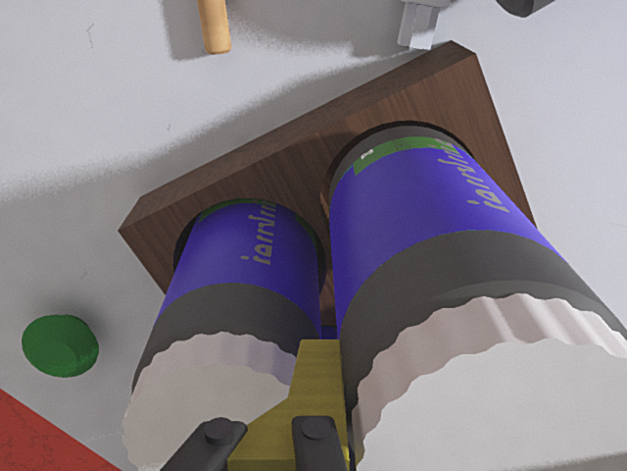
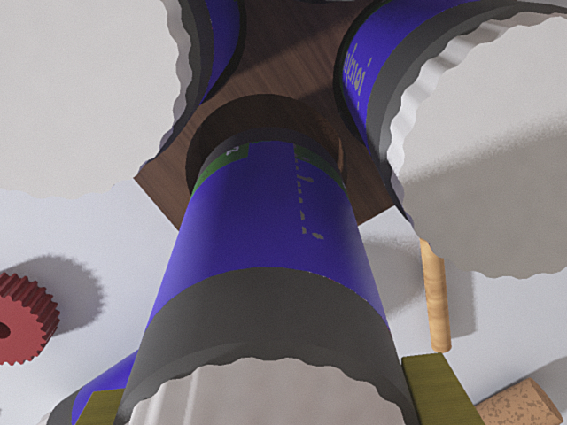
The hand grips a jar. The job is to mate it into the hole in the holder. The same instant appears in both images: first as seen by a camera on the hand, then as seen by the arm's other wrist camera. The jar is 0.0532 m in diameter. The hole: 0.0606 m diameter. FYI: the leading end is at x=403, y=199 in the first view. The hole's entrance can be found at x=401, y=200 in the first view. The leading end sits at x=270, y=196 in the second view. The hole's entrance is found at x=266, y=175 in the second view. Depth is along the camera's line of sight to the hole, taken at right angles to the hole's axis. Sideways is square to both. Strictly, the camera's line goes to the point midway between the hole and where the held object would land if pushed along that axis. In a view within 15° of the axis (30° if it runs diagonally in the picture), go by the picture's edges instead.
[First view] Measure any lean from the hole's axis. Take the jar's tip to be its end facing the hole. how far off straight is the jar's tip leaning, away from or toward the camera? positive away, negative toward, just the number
+2.3°
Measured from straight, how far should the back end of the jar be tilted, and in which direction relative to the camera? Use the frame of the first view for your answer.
2.3°, away from the camera
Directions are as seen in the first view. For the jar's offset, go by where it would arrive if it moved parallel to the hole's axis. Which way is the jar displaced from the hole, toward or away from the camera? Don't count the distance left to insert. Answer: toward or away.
toward
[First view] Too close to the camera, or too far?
Too close.
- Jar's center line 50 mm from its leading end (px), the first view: x=430, y=265
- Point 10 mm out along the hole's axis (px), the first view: x=405, y=211
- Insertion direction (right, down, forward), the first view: [-0.02, -0.45, 0.89]
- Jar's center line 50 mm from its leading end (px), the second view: x=269, y=275
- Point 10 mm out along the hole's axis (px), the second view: x=265, y=185
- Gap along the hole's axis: 10 mm
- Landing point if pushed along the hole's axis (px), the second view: x=271, y=186
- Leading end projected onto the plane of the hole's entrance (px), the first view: x=398, y=188
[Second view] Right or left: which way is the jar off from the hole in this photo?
It's off to the right.
